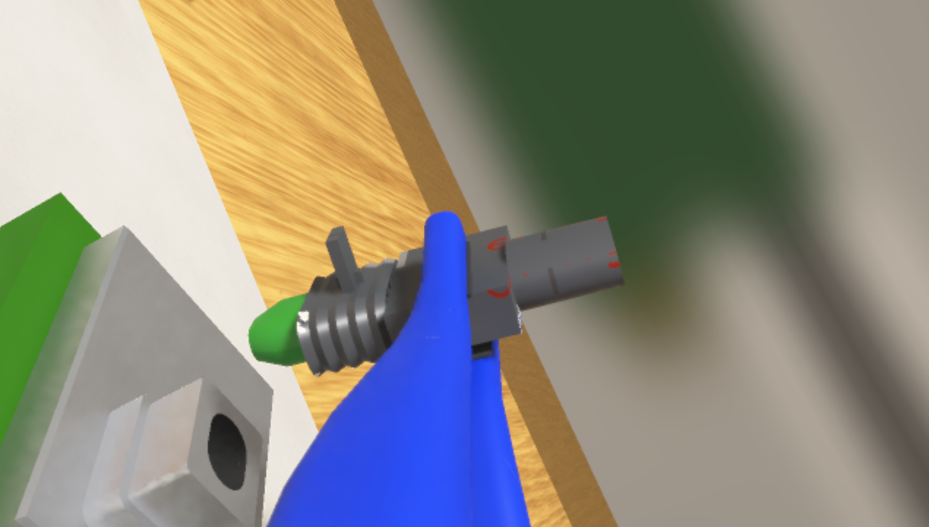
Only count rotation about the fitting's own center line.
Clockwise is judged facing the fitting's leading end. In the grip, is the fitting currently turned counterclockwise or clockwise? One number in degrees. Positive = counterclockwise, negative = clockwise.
9.4
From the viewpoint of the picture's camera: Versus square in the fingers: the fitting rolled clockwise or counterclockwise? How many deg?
clockwise, 9.4°
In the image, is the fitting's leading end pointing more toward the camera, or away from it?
away
